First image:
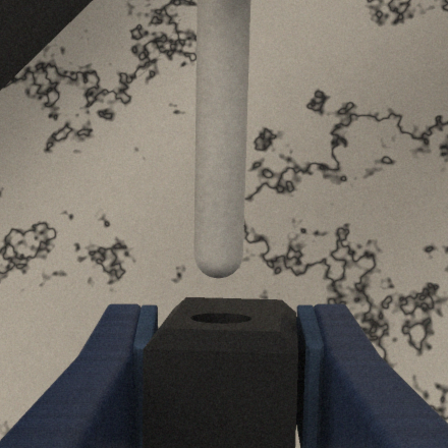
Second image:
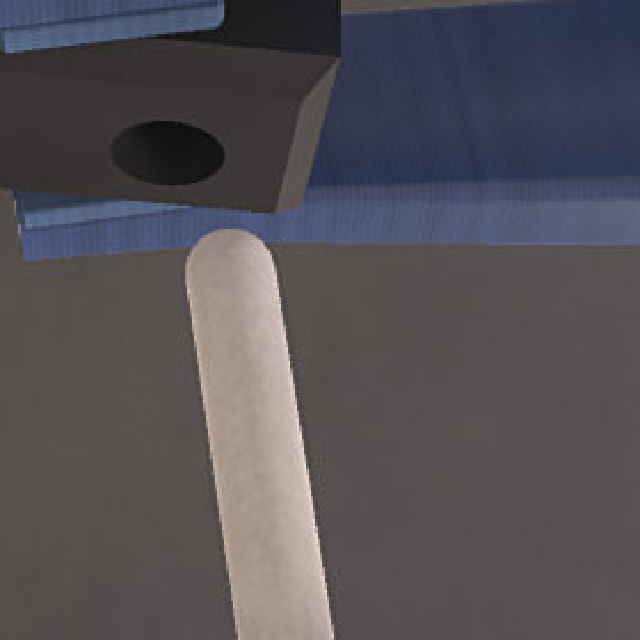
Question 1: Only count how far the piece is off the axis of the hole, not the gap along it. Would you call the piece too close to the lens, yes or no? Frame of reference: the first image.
Yes
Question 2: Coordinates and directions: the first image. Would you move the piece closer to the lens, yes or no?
No
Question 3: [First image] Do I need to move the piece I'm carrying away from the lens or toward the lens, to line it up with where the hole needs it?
I need to move it away from the lens.
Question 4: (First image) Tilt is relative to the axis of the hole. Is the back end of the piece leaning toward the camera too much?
Yes
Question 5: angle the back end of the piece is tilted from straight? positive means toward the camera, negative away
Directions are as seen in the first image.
+9°
